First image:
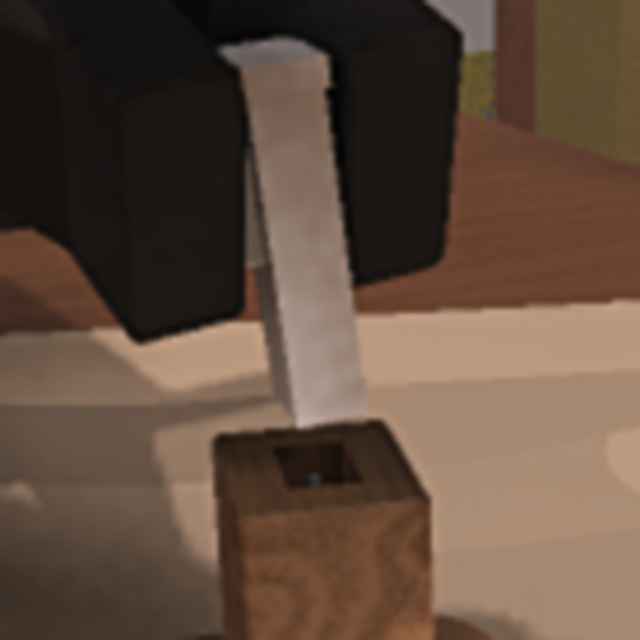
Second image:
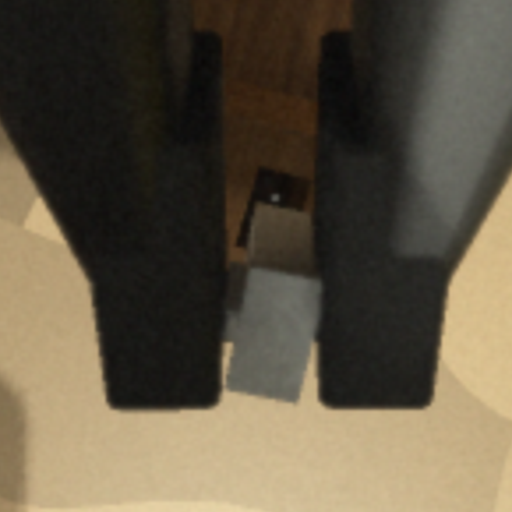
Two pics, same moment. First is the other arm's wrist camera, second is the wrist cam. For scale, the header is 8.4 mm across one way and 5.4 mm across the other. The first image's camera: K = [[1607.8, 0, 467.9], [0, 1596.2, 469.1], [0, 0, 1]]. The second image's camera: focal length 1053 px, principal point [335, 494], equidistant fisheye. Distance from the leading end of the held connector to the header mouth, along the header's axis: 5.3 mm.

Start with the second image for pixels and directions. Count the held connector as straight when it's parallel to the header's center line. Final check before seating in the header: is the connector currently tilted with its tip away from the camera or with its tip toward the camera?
It is tilted with its tip 3° away from the camera.

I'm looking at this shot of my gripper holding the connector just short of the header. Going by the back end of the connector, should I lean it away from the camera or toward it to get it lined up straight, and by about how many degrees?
Away from the camera, 3°

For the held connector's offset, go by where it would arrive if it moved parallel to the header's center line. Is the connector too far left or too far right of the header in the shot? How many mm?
Left, 1 mm

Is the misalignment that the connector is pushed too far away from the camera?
Yes

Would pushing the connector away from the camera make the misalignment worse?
Yes
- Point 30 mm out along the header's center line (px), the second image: [313, 319]
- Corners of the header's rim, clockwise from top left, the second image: [259, 165], [312, 180], [287, 259], [234, 246]

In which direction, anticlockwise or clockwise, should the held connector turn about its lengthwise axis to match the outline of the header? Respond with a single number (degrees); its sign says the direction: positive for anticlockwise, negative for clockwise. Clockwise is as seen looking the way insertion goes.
-5

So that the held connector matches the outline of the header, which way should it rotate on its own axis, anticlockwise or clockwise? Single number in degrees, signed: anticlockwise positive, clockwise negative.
-5
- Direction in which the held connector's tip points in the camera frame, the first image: [0.10, 0.91, 0.40]
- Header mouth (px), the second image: [273, 213]
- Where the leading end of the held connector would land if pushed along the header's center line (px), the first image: [322, 474]
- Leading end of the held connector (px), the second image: [273, 247]
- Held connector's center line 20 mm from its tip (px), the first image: [278, 127]
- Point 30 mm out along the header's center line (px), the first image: [298, 49]
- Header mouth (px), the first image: [316, 464]
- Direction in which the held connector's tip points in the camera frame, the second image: [-0.06, -0.47, 0.88]
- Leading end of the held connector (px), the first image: [319, 405]
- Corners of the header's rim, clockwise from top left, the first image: [271, 447], [342, 440], [363, 482], [287, 490]
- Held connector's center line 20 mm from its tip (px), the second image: [274, 315]

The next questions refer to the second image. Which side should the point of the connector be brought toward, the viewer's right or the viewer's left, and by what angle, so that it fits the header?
The viewer's left, 4°
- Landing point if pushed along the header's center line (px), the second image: [268, 232]

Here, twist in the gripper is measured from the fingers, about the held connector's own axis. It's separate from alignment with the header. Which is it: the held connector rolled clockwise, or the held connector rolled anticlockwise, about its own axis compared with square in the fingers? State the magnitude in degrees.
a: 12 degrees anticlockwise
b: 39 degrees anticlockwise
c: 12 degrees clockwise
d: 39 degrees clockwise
c

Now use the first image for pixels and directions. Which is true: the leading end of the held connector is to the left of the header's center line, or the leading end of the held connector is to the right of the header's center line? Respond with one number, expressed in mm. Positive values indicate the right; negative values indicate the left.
0

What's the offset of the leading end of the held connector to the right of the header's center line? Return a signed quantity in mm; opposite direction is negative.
0
